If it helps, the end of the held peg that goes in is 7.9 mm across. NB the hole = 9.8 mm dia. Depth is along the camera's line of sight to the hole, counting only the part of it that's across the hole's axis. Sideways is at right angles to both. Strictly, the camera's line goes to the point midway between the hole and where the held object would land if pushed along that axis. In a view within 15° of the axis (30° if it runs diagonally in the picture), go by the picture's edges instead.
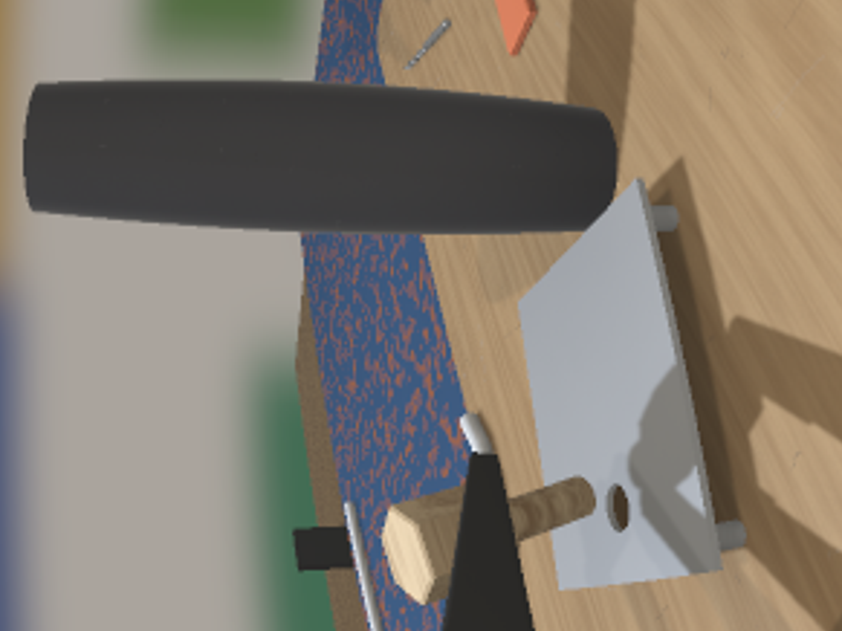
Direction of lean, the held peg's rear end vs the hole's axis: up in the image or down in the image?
Down
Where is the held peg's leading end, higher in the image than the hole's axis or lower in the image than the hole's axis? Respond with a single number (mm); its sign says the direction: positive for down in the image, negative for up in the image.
-3
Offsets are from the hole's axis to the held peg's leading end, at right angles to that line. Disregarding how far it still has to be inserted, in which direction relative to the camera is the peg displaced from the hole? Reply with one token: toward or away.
toward
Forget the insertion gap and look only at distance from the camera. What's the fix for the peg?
Move it away from the camera.
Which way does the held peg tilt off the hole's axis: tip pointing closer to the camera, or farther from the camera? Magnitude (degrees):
Farther, 12°
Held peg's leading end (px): (581, 495)
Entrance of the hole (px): (617, 508)
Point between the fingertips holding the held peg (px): (471, 525)
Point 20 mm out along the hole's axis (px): (523, 519)
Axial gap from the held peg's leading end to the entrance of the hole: 11 mm
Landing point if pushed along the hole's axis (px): (632, 489)
